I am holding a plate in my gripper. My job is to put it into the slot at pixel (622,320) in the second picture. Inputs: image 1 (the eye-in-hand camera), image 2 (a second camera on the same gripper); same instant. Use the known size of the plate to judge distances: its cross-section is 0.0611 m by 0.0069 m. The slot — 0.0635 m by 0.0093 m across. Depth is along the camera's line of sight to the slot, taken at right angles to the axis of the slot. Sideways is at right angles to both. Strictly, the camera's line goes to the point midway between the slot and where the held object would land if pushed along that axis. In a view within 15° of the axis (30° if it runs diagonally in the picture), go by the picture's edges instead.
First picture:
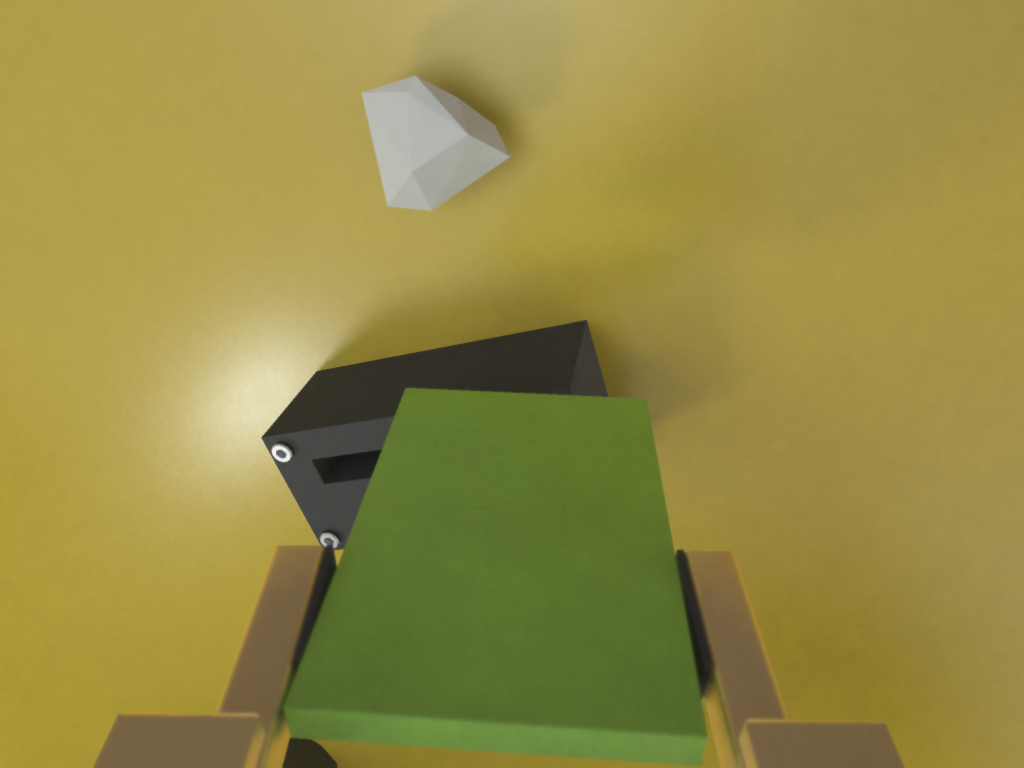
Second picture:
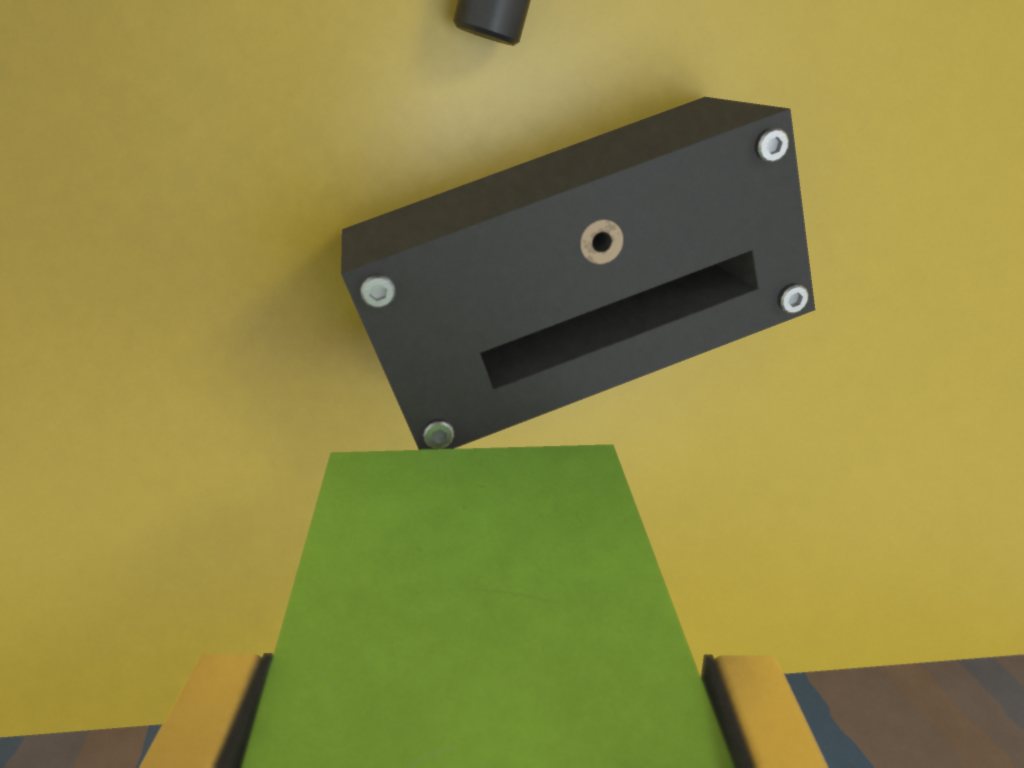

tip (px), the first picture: (525, 404)
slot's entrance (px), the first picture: (411, 459)
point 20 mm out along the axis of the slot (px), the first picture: (387, 504)
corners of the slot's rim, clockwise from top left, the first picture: (311, 459), (508, 431), (518, 458), (324, 484)
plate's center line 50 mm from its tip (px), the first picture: (512, 536)
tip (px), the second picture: (473, 461)
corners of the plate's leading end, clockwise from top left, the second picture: (330, 451), (613, 443), (610, 470), (333, 479)
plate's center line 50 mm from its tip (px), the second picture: (481, 632)
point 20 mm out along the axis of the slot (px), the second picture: (656, 354)
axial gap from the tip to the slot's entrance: 0.0065 m
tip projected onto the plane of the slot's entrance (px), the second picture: (469, 446)
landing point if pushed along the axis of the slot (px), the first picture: (529, 391)
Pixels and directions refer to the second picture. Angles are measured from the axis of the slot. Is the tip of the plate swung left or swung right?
It's swung right.
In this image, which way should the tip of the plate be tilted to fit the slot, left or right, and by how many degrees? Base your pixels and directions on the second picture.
Left, 8 degrees
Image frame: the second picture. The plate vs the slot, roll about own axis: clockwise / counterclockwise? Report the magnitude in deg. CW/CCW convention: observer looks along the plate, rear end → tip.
clockwise, 18°
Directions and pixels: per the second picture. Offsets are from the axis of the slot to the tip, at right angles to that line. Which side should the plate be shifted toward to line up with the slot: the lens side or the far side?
the lens side
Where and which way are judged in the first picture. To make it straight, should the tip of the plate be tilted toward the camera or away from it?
The tip should be tilted 4° toward the camera.
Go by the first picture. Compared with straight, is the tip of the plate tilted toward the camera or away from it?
The tip is tilted 4° away from the camera.
